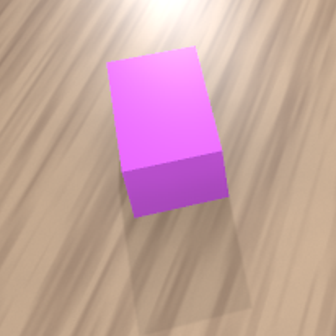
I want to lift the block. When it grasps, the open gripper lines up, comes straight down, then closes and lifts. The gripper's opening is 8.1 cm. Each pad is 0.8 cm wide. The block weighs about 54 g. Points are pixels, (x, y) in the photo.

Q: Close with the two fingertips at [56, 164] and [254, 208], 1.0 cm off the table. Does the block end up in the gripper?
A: No
